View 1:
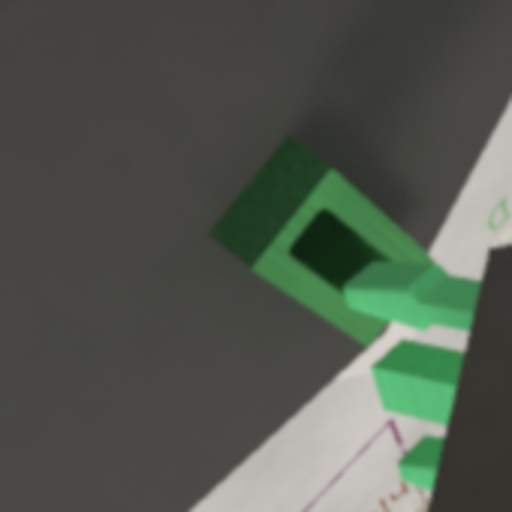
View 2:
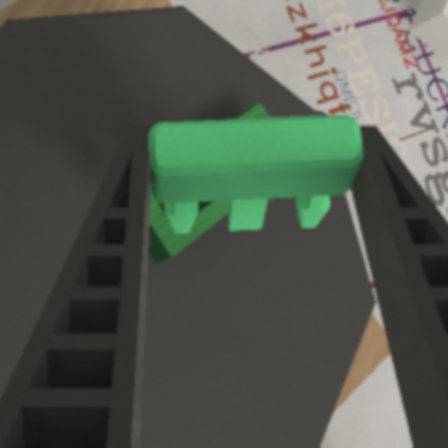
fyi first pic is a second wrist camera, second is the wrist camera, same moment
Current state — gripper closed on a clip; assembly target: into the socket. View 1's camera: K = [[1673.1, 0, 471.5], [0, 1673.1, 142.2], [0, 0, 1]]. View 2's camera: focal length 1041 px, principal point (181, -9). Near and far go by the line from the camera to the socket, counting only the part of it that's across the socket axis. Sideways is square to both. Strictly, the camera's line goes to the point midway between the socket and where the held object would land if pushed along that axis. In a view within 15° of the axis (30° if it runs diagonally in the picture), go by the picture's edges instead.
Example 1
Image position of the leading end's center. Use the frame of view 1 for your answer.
(389, 373)
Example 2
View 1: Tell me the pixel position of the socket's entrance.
(351, 265)
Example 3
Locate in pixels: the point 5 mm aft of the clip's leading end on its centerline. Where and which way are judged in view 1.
(423, 381)
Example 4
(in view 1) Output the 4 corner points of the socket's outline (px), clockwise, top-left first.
(323, 203), (410, 275), (376, 318), (284, 252)
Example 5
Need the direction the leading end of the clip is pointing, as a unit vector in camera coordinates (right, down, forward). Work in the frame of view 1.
[-0.78, -0.09, 0.62]
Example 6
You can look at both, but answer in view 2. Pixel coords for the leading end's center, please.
(244, 215)
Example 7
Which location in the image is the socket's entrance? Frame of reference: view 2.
(218, 175)
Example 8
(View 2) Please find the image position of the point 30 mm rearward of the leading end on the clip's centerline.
(253, 156)
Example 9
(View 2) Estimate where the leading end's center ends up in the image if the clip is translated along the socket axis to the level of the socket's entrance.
(200, 232)
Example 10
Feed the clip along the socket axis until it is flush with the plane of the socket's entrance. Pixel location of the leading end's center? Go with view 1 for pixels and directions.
(282, 285)
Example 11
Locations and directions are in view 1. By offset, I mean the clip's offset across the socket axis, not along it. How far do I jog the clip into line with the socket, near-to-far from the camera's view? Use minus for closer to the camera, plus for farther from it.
+10.6 mm
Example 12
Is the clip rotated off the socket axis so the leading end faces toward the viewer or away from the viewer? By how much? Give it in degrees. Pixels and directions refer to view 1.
Away, 19 degrees
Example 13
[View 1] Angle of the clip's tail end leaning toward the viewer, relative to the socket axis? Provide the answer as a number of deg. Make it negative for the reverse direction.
19
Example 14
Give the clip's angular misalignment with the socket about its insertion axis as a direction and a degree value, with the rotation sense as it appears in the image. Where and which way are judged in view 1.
clockwise 36 deg
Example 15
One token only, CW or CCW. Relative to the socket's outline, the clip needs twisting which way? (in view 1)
CCW
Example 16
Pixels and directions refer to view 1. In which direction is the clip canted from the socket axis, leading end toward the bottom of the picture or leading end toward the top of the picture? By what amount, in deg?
Down, 20 degrees
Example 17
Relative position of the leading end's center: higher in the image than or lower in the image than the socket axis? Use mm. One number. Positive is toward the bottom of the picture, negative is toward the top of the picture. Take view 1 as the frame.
7.1
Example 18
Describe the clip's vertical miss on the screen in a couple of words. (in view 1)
Too far down
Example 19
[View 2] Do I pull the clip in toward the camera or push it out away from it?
Push it out away from the camera, 9.1 mm.
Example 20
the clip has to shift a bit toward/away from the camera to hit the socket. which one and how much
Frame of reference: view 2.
away, 9.1 mm
